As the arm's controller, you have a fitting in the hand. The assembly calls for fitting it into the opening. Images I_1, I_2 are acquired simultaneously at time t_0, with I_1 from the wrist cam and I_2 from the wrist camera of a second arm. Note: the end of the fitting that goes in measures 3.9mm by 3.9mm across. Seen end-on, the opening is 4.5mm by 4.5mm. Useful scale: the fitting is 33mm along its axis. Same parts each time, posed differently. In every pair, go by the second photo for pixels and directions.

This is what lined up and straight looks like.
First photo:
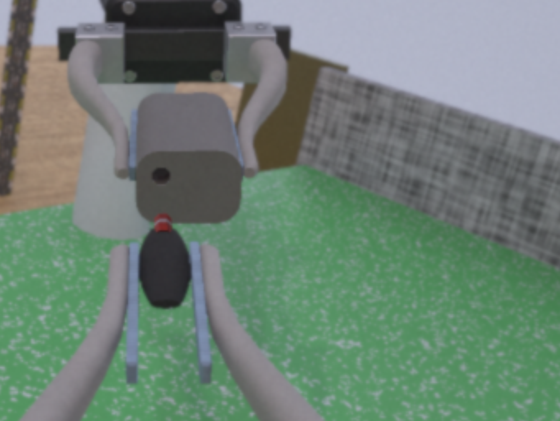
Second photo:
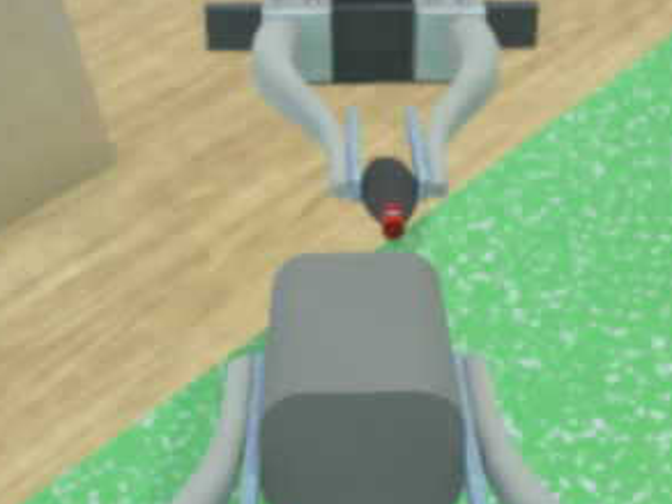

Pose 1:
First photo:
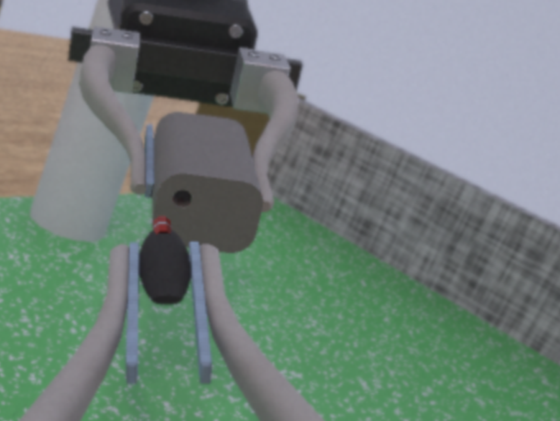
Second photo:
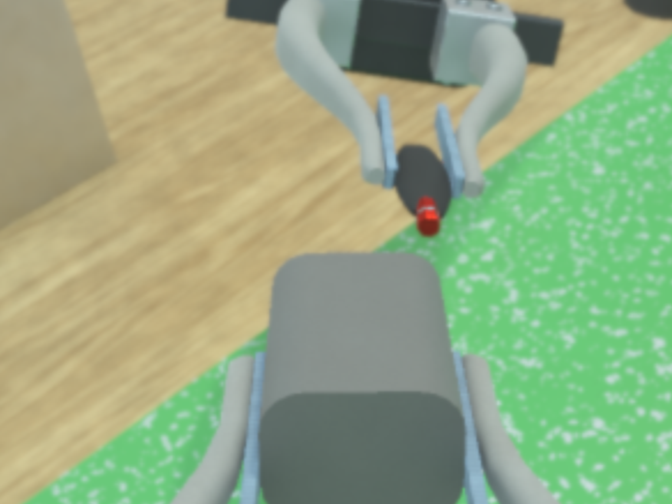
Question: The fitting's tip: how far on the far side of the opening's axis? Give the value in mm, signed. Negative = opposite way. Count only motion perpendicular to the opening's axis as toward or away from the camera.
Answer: -1.6
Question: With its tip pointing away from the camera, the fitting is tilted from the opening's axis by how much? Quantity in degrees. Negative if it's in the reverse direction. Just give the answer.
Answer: 3
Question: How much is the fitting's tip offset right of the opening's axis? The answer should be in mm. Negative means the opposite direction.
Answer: 6.1
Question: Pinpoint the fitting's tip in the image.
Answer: [429, 227]
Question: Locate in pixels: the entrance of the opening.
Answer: [400, 291]

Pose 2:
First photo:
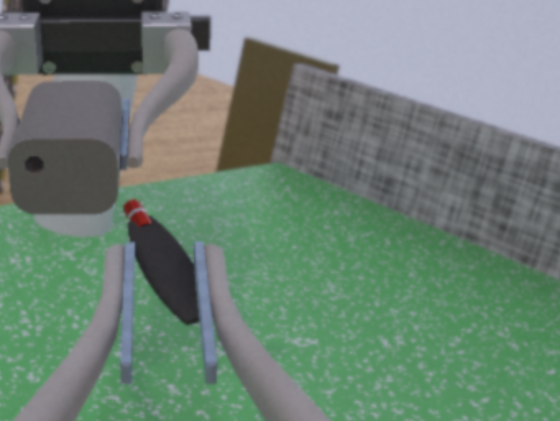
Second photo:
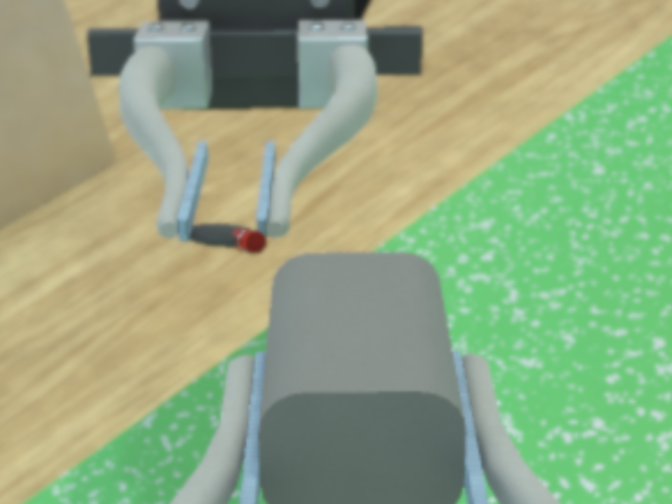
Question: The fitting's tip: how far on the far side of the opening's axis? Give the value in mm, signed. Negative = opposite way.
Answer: 1.0
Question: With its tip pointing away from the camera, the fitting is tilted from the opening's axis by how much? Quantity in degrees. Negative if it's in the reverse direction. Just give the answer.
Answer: -20
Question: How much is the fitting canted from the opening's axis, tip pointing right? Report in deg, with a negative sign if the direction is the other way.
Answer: 23
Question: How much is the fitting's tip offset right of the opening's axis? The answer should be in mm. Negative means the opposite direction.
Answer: -23.6
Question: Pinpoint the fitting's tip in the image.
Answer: [256, 242]
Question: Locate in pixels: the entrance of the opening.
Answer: [400, 291]
